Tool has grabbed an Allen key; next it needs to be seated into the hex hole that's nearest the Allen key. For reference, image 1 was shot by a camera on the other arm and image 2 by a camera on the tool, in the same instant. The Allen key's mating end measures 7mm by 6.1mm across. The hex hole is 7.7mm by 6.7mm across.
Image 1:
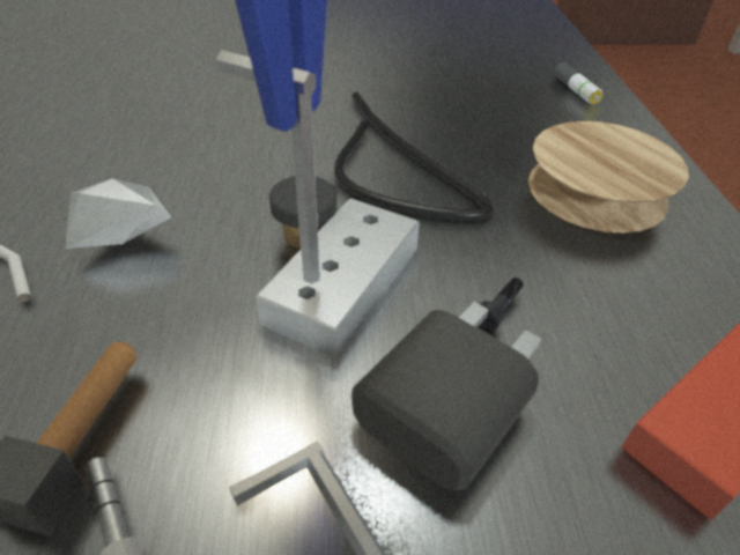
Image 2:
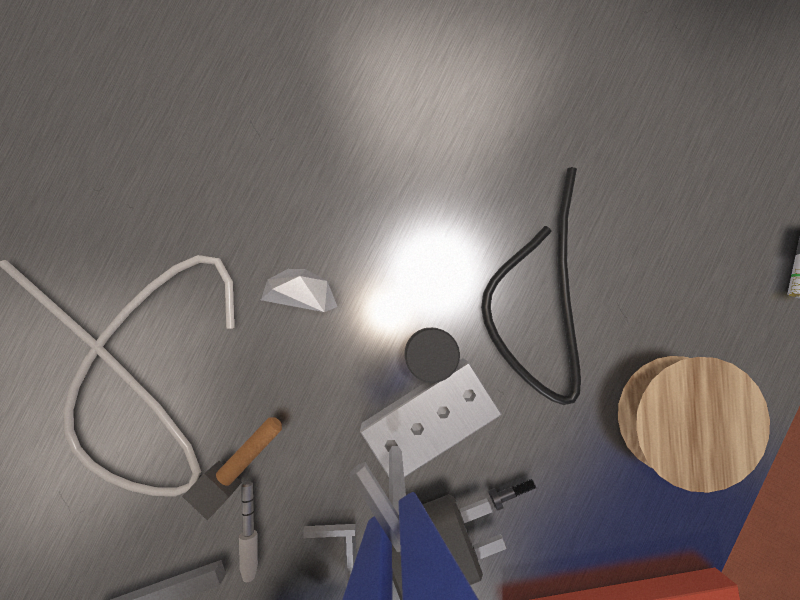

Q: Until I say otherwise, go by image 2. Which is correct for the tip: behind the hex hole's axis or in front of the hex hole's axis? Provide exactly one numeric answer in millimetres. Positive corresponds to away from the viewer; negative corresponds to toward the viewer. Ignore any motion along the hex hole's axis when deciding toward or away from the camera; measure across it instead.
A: 0.6
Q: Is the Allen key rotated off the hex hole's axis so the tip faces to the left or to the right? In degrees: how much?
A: 0.0°
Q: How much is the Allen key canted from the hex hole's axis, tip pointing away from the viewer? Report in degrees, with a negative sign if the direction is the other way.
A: 0.0
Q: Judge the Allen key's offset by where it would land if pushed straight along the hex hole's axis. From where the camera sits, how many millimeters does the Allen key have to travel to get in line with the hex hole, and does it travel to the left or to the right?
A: 2.2 mm, to the left
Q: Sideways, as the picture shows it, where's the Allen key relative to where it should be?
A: Too far right
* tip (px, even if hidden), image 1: [311, 278]
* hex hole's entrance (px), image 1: [306, 292]
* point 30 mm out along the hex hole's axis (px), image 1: [302, 230]
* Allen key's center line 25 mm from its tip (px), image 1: [308, 225]
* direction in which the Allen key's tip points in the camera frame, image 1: [-0.02, 0.73, 0.69]
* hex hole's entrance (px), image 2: [391, 445]
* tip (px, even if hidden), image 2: [395, 451]
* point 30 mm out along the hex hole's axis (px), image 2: [391, 468]
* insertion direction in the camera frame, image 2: [-0.01, 0.02, 1.00]
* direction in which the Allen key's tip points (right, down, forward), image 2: [-0.01, 0.02, 1.00]
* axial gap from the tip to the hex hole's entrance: 6.8 mm
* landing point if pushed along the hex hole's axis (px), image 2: [395, 446]
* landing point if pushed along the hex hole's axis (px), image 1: [312, 291]
